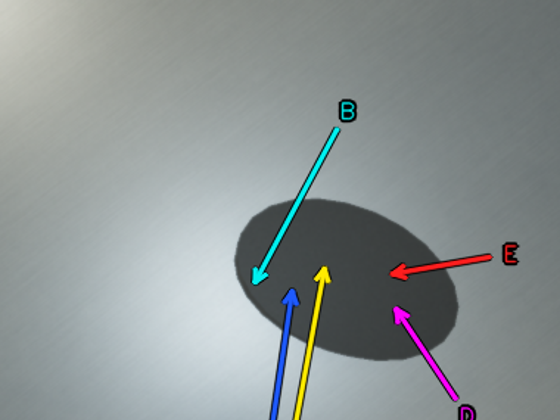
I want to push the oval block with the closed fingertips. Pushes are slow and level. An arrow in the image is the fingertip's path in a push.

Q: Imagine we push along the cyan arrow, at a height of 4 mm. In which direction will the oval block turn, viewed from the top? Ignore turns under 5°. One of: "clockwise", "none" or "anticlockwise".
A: anticlockwise
